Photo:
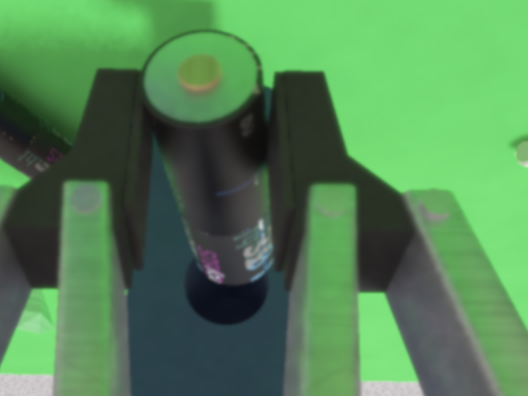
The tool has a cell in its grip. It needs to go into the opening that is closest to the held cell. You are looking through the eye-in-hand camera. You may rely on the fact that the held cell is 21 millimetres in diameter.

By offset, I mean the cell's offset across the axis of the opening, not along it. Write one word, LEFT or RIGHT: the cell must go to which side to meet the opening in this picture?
LEFT
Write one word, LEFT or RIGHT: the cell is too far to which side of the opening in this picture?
RIGHT
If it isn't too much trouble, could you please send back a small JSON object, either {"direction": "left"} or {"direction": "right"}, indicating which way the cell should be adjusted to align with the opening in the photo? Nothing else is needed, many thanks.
{"direction": "left"}
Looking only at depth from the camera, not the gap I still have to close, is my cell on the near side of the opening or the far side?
It's on the far side.
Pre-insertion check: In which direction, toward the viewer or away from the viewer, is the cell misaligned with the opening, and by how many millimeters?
Away from the viewer, 3.2 mm
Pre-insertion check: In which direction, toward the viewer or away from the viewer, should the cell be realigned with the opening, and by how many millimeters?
Toward the viewer, 3.2 mm
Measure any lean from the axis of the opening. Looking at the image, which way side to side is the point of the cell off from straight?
Right
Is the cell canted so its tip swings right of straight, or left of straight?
Right
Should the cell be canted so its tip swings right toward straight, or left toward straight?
Left
